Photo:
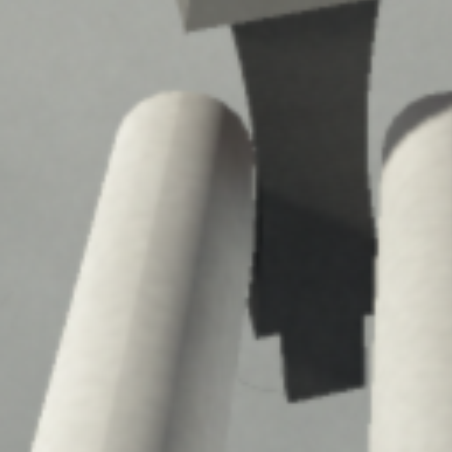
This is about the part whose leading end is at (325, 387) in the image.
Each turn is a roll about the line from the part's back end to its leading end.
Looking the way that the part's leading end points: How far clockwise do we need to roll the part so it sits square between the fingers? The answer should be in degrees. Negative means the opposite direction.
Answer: 14
